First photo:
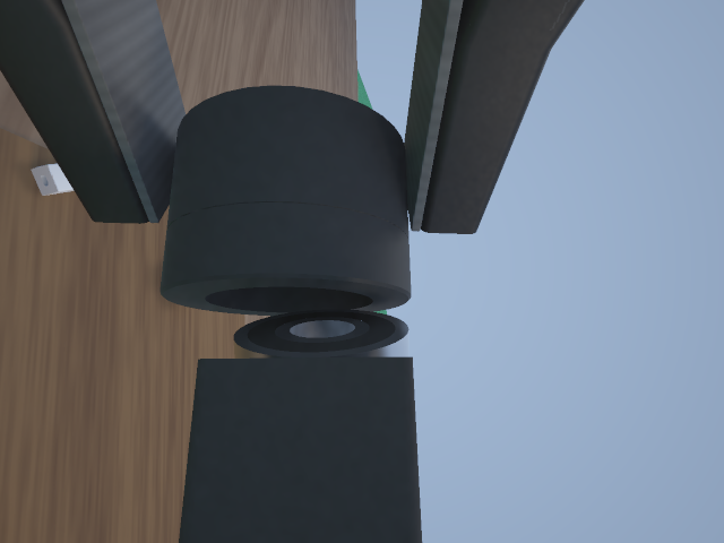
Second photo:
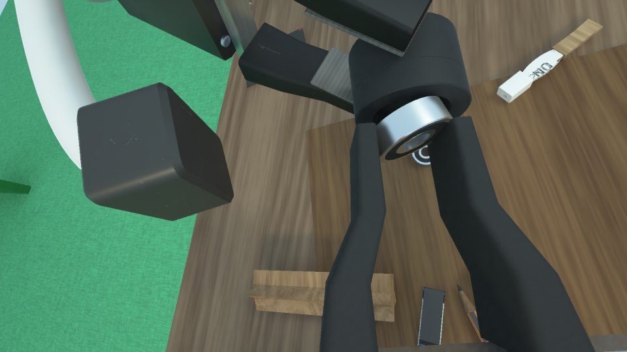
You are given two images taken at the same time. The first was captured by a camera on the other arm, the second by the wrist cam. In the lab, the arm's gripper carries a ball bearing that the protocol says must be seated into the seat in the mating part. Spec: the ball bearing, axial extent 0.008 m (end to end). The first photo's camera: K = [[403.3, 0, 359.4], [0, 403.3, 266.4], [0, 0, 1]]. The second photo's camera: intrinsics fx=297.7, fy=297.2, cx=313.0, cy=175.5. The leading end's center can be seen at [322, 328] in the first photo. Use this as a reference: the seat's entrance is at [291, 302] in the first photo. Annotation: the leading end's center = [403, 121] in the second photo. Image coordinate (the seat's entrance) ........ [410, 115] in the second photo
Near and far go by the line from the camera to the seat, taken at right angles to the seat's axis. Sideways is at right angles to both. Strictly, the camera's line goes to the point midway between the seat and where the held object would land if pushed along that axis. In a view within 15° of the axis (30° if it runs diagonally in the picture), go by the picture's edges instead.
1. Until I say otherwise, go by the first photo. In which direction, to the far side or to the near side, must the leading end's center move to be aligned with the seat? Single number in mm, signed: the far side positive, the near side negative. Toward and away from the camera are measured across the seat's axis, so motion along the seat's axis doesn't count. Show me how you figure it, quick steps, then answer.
The first photo: leading end at [322, 328], seat at [291, 302]
The second photo: leading end at [403, 121], seat at [410, 115]
Let g be the gap along the axis, d the offset away from the first photo's camera, and s the offset to the right in the first photo
s ≈ 4.5 mm
In the first photo it looks 3.5 mm out along the axis: 0.99 g + 0.15 d - 0.01 s = 3.5
In the second photo it looks -2.4 mm across the axis (right is positive): 0.91 d + 0.42 s = -2.4
Solving: g = 4.3 mm, d = -4.7 mm
=> +4.7
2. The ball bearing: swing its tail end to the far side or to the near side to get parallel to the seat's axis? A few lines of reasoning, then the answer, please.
If it were straight, the ball bearing would be seen about 85° from end-on
It's seen about 105° from end-on
Its tail end leans 105 - 85 = 20° to the far side, so its leading end points to the near side
=> near side
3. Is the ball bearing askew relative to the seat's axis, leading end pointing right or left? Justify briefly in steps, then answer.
Leading end at [322, 328]
10 mm back along its center line: [325, 397]
If it were straight, that would be at [321, 404]
The difference has a component of 4.3 px right
At about 7.32 px/mm, that's 4.3 / 7.32 = 0.6 mm
Its tail end leans asin(0.6 / 10) = 3° that way, so its leading end points left
=> left
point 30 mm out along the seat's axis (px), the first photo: [285, 526]
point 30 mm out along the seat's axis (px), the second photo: [425, 206]
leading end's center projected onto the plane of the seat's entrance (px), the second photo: [401, 109]
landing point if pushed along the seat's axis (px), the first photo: [323, 297]
